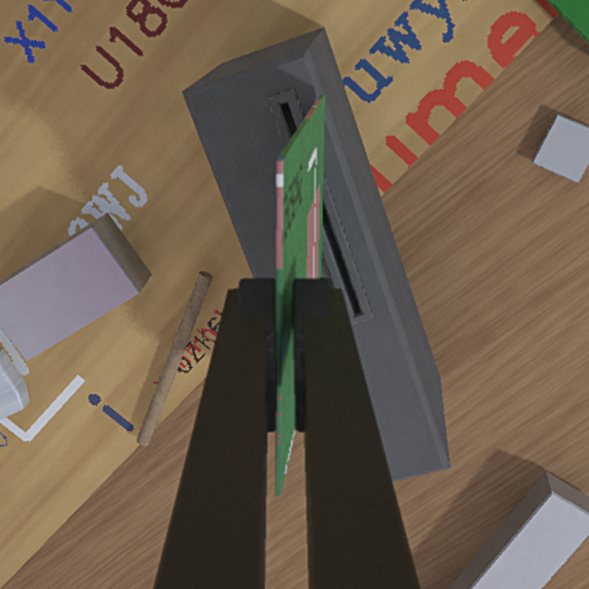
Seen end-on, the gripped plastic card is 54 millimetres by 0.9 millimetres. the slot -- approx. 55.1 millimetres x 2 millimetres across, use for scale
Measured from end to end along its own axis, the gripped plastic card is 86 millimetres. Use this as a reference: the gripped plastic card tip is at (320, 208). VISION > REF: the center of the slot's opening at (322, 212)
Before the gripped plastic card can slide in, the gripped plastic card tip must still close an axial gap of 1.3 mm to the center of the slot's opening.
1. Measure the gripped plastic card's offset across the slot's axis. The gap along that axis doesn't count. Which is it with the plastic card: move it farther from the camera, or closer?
Move it farther from the camera, 1.3 mm.

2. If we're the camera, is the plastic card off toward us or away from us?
toward us

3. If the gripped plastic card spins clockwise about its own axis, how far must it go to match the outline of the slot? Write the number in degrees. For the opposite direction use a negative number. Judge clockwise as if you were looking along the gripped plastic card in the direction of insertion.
-20

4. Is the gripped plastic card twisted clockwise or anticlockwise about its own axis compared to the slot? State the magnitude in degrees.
20° clockwise

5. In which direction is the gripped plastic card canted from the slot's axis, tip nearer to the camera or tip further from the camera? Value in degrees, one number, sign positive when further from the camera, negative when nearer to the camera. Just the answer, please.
2

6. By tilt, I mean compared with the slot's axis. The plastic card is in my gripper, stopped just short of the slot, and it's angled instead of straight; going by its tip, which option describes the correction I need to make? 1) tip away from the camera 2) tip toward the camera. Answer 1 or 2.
2

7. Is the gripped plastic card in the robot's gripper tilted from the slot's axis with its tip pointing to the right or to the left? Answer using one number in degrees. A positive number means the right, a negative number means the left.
1
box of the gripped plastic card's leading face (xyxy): [316, 99, 324, 310]
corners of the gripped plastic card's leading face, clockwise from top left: (320, 99), (324, 100), (320, 310), (316, 310)
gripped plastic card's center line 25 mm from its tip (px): (312, 235)
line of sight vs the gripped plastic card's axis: 14°
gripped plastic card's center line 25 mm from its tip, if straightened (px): (312, 240)
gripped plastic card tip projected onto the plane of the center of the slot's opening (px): (321, 207)
